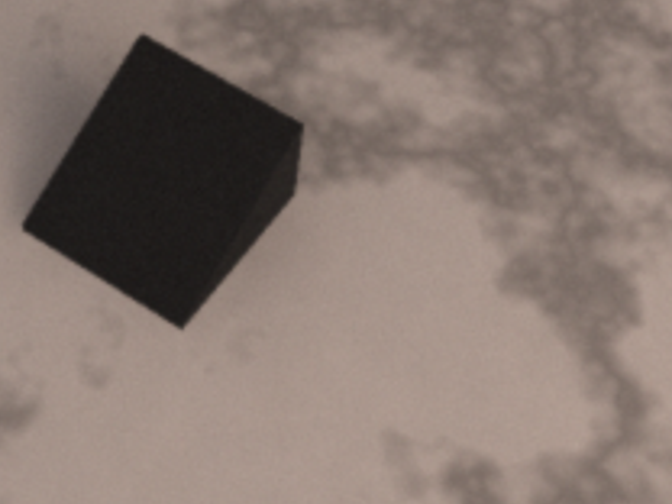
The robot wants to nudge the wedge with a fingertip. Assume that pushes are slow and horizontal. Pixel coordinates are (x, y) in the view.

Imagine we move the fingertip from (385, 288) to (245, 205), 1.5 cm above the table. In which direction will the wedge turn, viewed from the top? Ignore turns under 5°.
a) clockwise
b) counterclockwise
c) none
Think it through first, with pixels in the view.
In the view, it goes mostly left.
The center of mass is at (177, 170). Projected to the push's height, it's at (177, 164).
The push's line passes through the center of mass.
Pushing left, through the center of mass, slides it with almost no turn.
Answer: c
